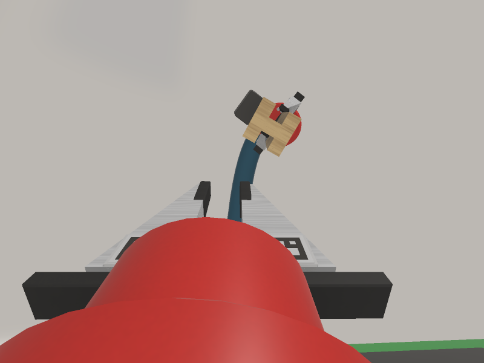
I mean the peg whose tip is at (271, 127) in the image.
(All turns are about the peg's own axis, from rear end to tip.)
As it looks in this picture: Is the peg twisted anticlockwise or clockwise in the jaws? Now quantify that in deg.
anticlockwise, 8°
